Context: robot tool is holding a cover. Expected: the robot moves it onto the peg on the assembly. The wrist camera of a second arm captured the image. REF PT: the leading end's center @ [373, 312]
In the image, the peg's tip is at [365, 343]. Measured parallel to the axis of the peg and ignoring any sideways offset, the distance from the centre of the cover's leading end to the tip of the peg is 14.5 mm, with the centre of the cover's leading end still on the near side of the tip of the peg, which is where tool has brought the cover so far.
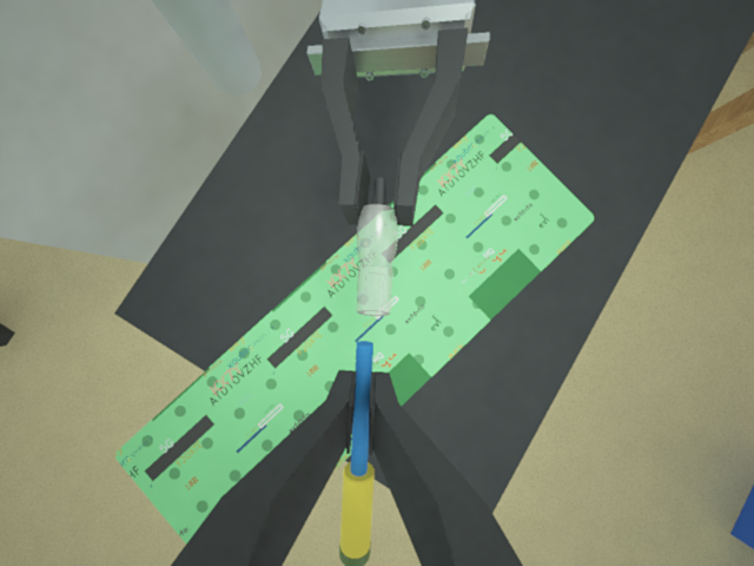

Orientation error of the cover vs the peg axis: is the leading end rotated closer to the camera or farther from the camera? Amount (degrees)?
0°
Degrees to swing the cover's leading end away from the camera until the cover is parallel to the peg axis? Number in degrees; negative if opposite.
0
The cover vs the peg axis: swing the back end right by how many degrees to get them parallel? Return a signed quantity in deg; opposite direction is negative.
0
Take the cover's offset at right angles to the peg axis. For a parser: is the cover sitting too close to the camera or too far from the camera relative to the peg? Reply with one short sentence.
It is too far from the camera.
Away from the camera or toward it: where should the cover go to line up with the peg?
Toward it
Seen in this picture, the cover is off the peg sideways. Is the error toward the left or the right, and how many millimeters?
Toward the right, 3.4 mm
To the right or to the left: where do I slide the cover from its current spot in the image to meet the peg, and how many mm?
To the left, 3.4 mm
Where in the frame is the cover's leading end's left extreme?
[356, 312]
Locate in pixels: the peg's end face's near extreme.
[364, 345]
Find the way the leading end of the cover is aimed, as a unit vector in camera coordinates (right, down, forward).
[-0.05, 1.00, 0.07]
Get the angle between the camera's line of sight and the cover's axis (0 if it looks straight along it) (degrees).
80°
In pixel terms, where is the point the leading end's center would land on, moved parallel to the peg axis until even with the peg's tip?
[371, 341]
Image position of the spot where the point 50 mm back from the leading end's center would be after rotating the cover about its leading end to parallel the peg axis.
[378, 211]
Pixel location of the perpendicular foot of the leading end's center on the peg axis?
[366, 314]
